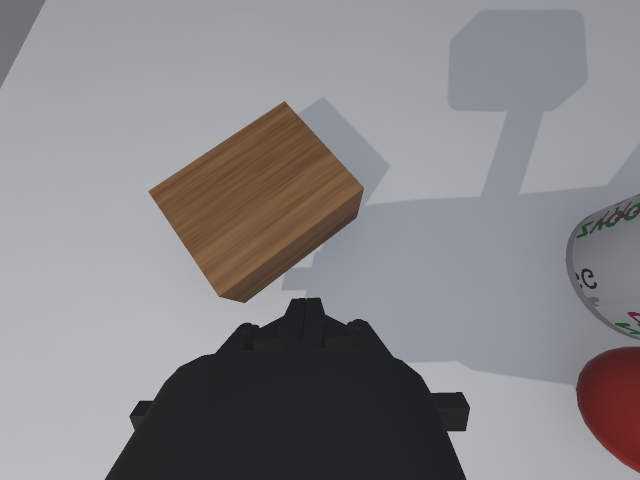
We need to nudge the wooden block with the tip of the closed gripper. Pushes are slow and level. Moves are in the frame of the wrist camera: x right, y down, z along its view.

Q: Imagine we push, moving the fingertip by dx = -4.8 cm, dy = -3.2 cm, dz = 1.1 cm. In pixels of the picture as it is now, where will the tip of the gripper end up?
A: [208, 242]

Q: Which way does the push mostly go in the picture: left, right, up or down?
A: left

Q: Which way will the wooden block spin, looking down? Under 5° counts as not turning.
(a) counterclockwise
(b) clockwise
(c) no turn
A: b
